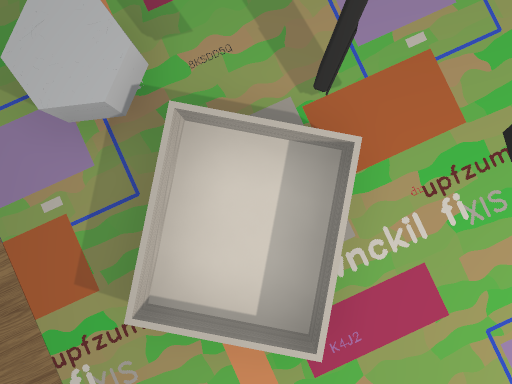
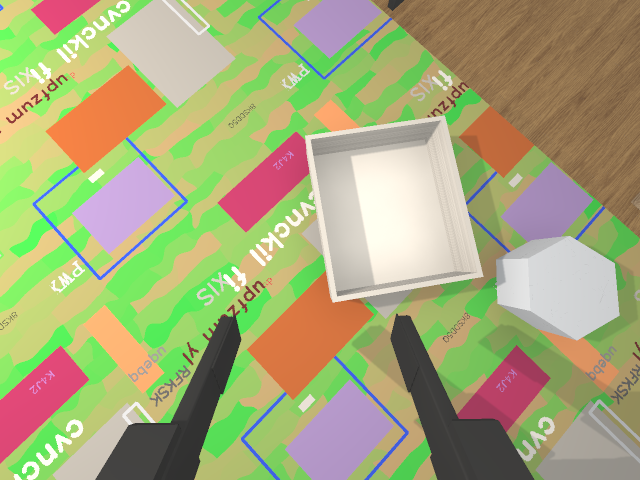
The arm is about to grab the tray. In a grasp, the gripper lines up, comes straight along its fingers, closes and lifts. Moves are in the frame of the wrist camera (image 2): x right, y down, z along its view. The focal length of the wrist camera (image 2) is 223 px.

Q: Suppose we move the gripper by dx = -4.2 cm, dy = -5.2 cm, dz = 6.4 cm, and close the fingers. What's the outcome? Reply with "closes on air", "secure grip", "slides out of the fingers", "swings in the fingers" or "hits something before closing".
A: hits something before closing

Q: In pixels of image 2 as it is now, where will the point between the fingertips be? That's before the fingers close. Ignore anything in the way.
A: (270, 239)

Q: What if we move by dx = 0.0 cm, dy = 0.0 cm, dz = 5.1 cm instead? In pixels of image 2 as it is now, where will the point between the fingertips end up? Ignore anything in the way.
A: (317, 302)
